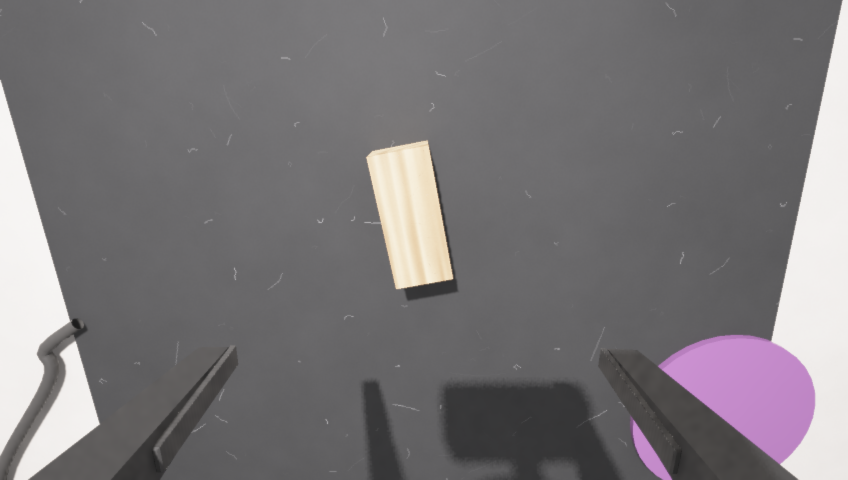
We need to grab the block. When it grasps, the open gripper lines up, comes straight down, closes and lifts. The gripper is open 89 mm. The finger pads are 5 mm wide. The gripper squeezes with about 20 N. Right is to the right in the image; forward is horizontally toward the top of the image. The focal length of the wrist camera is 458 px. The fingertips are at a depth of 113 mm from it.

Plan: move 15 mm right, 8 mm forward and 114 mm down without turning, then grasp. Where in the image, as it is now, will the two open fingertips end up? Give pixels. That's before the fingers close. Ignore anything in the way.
(359, 214) and (544, 215)

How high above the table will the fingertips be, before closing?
13 mm

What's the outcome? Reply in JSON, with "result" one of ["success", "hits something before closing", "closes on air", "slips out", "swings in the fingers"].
{"result": "success"}

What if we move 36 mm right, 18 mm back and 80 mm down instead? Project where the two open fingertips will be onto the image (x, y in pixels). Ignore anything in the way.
(399, 291) and (609, 292)

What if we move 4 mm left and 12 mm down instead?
(238, 330) and (565, 332)

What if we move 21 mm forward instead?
(227, 275) and (608, 278)

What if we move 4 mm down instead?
(243, 346) and (592, 348)

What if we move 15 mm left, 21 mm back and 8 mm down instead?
(201, 405) and (524, 406)

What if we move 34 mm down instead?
(279, 297) and (558, 299)

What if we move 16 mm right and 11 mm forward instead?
(300, 313) and (671, 315)

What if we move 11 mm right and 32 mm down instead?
(313, 300) and (597, 302)
